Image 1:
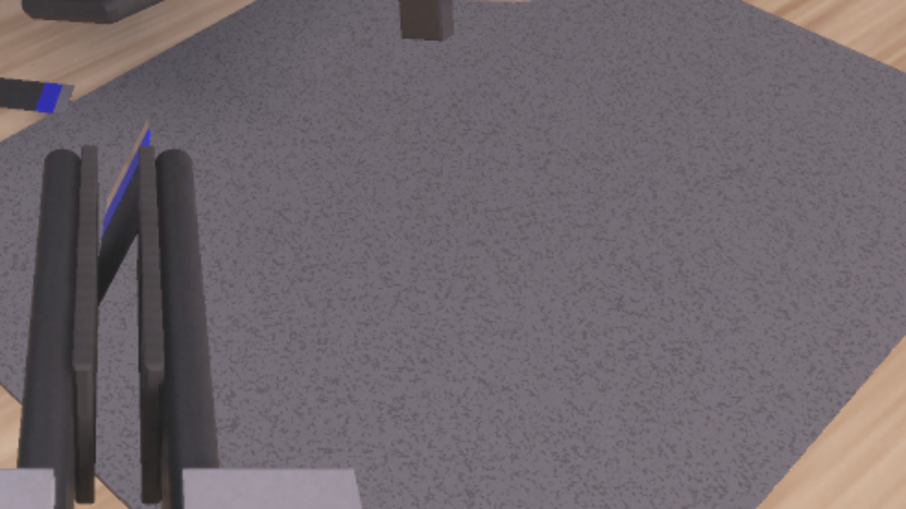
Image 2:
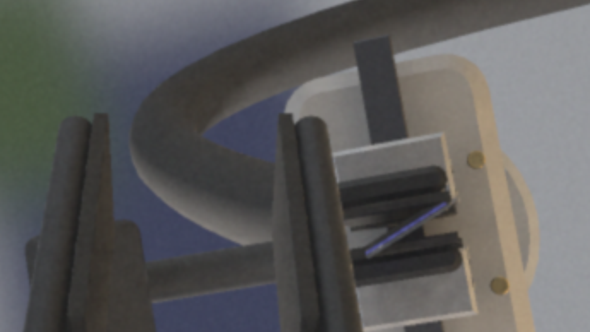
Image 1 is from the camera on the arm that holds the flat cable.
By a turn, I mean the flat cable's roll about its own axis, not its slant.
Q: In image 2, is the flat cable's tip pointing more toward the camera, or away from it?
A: toward
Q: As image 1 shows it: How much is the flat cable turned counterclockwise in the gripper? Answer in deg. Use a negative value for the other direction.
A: -23
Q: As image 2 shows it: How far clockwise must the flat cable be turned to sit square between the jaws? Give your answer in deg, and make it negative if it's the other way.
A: 23
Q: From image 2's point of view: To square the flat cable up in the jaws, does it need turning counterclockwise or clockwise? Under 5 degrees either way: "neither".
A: clockwise
